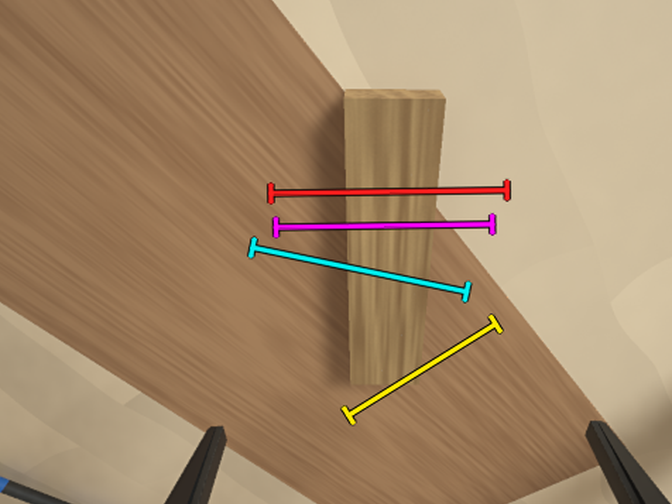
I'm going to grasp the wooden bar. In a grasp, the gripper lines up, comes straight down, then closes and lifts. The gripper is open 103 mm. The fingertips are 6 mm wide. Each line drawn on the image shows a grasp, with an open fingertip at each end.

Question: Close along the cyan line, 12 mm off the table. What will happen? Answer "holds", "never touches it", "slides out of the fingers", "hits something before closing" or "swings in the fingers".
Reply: holds
